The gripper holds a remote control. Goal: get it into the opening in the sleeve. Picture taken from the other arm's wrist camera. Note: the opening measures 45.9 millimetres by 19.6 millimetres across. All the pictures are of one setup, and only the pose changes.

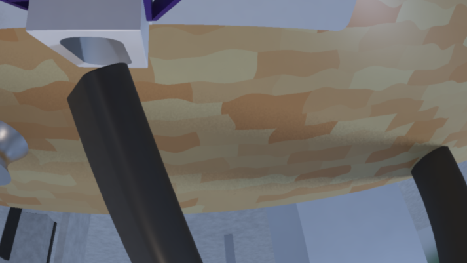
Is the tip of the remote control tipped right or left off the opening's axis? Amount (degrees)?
Left, 21 deg
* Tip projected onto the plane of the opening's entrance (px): (94, 54)

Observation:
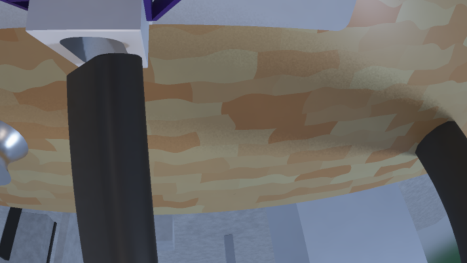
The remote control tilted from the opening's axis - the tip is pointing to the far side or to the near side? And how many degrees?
Far side, 2 deg
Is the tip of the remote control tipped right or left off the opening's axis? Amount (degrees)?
Left, 5 deg
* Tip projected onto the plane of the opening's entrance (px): (100, 52)

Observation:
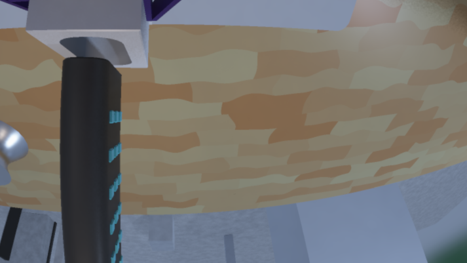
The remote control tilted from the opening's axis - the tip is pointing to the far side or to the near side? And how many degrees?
0 deg
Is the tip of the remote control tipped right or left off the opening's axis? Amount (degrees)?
0 deg
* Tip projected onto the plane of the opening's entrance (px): (96, 55)

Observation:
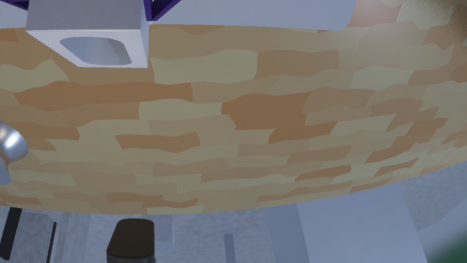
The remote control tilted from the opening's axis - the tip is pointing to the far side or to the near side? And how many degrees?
Far side, 2 deg
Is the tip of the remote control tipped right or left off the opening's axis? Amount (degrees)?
0 deg
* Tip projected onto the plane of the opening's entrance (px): (134, 55)

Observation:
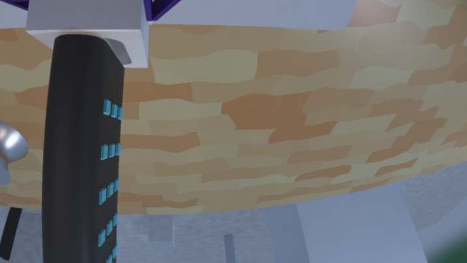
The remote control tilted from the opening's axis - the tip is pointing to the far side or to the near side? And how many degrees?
Far side, 3 deg
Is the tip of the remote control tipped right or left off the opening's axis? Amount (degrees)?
Right, 3 deg
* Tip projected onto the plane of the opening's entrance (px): (94, 48)

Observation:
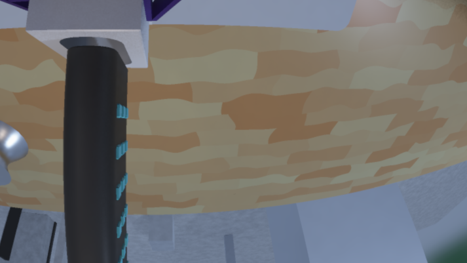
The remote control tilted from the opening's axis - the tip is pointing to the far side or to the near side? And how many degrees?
Far side, 1 deg
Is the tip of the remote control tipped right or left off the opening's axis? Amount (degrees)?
0 deg
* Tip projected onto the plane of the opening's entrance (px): (102, 52)

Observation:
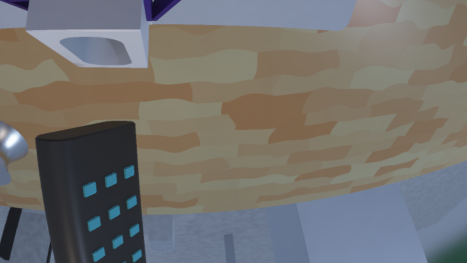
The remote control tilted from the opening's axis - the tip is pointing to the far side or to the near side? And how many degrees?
Near side, 6 deg
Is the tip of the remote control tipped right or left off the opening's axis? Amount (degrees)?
Left, 5 deg
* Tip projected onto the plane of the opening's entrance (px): (92, 54)

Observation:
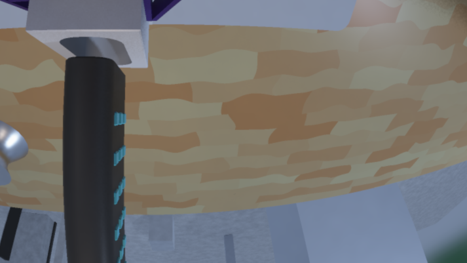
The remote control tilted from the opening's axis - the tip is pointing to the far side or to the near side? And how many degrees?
0 deg
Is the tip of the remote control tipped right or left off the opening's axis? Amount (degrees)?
0 deg
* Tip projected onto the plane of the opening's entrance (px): (100, 54)
